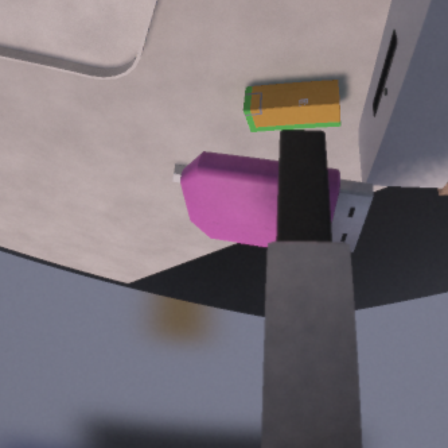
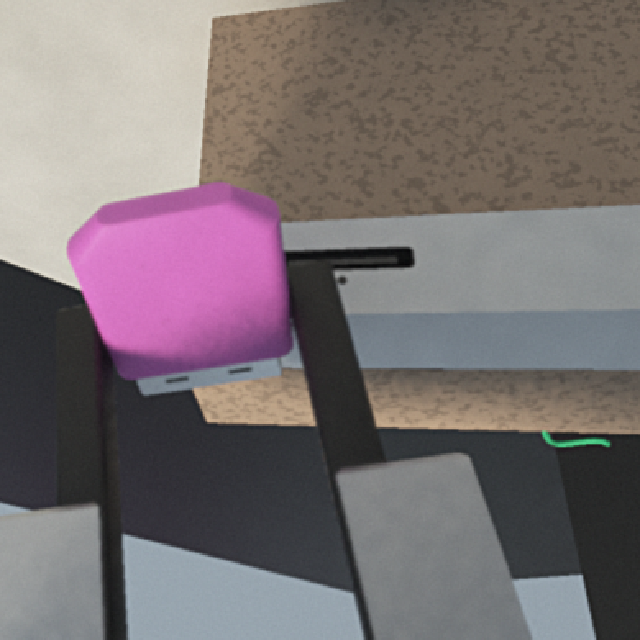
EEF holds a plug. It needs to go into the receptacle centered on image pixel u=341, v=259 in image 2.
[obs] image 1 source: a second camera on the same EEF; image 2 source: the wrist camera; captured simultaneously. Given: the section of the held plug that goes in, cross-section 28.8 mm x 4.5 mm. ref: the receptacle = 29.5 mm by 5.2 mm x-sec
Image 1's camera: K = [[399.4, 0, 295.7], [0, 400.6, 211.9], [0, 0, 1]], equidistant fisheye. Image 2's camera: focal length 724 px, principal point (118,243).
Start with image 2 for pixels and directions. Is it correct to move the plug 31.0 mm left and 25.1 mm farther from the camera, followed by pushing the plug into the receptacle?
No. That move goes the wrong way. Swing the plug's rear end 7° closer to the camera, pivoting on its tip. Roll it 11° clockwise, as seen from its rear end. Shift the plug 31.0 mm right and 25.1 mm farther from the camera. Then guide it straight in.
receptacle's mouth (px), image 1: (383,76)
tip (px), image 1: (362,221)
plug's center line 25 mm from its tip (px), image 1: (274,208)
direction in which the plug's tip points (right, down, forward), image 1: [0.99, 0.14, -0.02]
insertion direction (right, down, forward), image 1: [1.00, 0.02, 0.03]
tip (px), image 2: (210,376)
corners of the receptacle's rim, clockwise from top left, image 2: (272,252), (411,247), (414,267), (272,271)
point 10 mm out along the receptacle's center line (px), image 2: (340,233)
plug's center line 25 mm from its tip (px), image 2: (190,302)
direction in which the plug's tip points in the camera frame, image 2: [0.24, 0.67, 0.71]
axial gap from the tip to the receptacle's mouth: 3.4 mm
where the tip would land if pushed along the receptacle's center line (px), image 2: (212,383)
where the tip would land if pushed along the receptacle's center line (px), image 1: (374,221)
